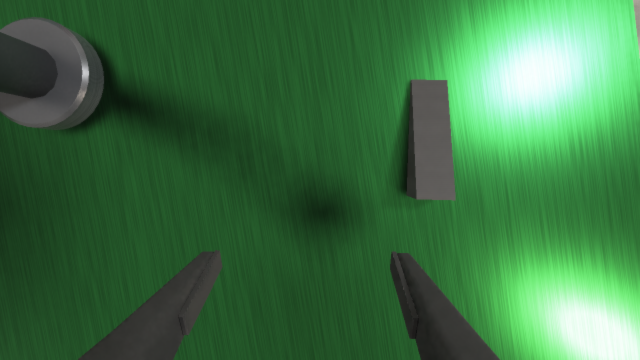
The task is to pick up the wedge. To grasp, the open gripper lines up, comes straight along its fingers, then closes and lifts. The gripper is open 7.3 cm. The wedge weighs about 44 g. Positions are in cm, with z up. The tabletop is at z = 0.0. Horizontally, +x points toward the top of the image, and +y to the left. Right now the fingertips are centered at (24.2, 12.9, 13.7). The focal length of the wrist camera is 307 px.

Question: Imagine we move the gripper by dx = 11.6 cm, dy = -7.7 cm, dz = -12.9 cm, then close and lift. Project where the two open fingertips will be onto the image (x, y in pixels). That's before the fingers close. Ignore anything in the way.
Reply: (366, 74) and (455, 74)

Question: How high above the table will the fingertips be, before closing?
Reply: 0.8 cm

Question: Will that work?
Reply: No
